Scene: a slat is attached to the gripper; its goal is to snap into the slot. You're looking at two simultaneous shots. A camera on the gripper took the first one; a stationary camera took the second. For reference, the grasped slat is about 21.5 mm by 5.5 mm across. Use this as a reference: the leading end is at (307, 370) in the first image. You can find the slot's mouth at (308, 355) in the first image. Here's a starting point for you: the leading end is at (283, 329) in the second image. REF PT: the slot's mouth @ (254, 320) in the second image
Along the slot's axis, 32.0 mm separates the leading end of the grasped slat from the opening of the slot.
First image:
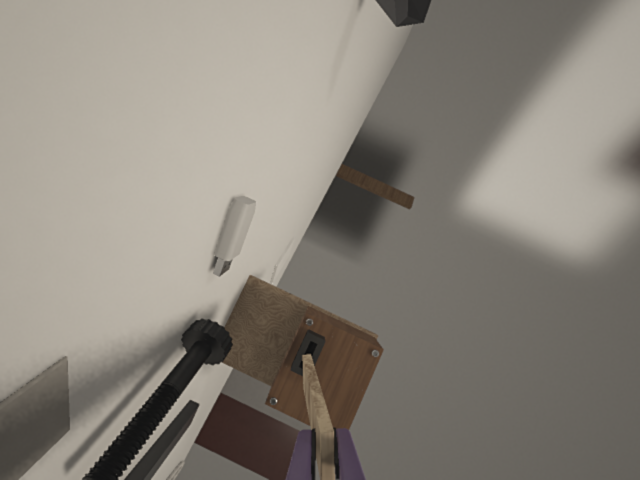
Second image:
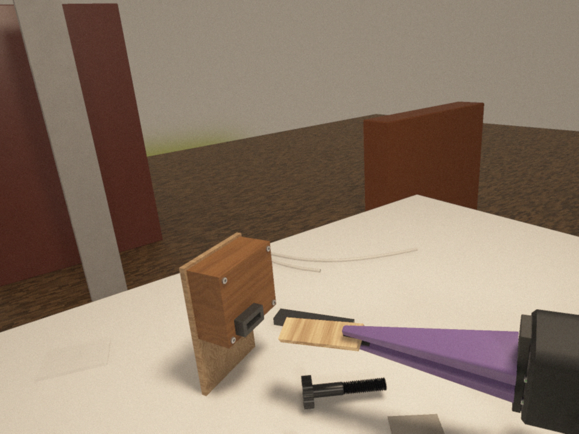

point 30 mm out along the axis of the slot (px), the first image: (306, 371)
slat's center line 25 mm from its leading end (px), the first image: (311, 391)
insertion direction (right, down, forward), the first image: [-0.01, 0.08, 1.00]
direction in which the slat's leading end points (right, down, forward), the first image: [-0.16, 0.00, 0.99]
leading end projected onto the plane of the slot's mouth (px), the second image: (253, 321)
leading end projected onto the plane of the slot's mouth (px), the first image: (308, 353)

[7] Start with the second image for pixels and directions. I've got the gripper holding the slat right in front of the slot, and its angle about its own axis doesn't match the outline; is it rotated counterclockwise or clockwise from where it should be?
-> It's rotated 27° counterclockwise from where it should be.

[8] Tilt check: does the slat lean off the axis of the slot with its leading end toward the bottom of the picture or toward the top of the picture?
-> down

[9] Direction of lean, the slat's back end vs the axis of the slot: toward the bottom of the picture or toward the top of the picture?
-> up

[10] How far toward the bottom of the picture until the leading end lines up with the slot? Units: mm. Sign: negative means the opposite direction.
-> -0.9

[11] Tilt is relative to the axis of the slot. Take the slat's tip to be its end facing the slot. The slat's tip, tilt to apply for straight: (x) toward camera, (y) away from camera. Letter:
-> x

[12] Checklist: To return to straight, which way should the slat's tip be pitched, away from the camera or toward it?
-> The tip should be pitched 6° toward the camera.

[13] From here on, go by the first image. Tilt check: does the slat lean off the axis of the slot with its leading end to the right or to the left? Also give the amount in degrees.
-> 9 degrees left
